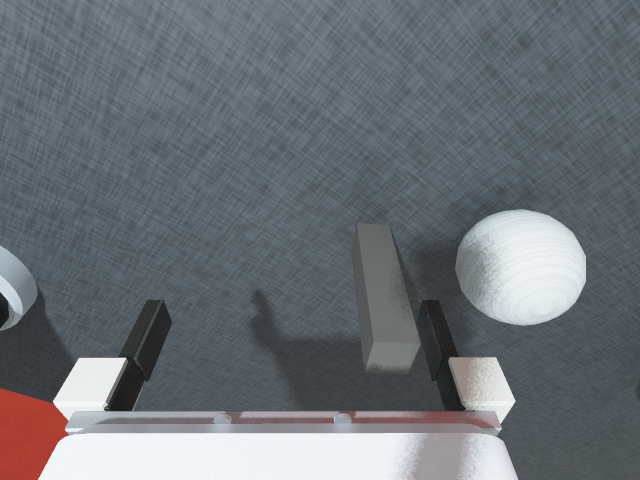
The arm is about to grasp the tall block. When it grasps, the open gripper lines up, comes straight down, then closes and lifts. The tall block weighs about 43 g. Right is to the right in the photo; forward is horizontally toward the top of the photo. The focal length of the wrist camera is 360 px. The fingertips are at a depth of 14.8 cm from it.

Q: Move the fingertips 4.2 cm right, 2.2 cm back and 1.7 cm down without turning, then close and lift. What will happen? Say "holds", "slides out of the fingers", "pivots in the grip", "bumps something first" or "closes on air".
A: holds

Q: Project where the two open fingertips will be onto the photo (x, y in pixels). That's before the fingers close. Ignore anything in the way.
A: (277, 313) and (489, 313)

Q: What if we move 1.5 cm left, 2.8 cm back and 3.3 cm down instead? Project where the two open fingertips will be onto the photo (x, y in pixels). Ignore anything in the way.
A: (175, 298) and (369, 298)

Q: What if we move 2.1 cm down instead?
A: (183, 275) and (408, 275)

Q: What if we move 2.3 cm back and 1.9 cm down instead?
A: (193, 311) and (402, 311)

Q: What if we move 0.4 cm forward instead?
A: (166, 305) and (420, 305)

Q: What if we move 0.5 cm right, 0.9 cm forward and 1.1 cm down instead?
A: (182, 276) and (428, 276)

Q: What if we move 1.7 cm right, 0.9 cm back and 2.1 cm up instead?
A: (200, 369) and (470, 369)

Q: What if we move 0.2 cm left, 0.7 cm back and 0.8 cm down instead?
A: (173, 306) and (406, 306)

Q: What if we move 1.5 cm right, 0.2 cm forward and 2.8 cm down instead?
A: (218, 261) and (438, 261)
